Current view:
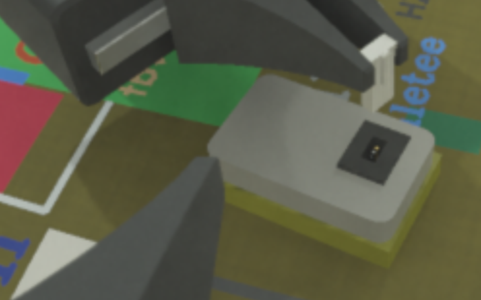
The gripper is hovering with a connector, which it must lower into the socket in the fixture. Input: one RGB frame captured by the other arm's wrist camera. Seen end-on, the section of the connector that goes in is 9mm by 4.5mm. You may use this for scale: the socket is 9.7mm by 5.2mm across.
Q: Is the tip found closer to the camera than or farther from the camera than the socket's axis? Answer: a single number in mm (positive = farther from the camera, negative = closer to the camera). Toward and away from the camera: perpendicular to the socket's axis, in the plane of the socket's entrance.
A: 1.2
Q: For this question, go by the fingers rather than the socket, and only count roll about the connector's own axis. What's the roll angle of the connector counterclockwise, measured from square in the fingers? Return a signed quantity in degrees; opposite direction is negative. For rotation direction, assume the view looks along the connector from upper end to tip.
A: 0
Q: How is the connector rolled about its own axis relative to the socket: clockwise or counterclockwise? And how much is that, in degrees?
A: 19 degrees clockwise
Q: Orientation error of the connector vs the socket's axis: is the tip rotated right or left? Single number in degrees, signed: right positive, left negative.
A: 1
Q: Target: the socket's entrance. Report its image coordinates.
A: [374, 149]
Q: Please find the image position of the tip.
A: [377, 101]
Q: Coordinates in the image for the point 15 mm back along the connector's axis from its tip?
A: [377, 67]
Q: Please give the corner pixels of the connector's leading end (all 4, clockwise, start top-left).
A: [361, 106], [382, 89], [393, 97], [372, 114]
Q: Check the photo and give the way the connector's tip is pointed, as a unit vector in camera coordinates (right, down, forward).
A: [-0.04, 0.61, 0.79]
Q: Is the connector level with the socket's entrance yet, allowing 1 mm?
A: no
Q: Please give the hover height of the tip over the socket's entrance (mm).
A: 21.4
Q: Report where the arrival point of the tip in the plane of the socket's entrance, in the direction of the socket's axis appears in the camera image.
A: [376, 146]
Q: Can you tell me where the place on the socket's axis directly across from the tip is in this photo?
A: [374, 104]
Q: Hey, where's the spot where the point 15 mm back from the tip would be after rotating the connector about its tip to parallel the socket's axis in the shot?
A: [378, 66]
